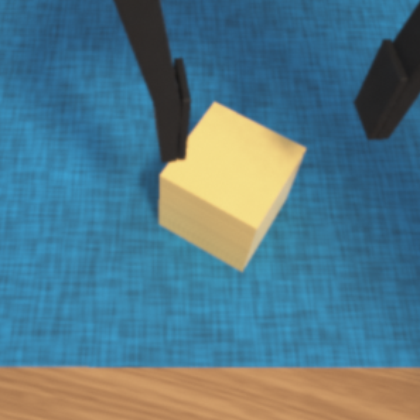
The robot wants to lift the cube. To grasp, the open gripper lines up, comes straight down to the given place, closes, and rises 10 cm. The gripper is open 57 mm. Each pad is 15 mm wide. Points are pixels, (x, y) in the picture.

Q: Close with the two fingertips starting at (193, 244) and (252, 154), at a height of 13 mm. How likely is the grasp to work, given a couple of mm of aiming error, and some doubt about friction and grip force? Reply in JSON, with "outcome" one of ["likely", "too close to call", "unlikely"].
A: {"outcome": "likely"}
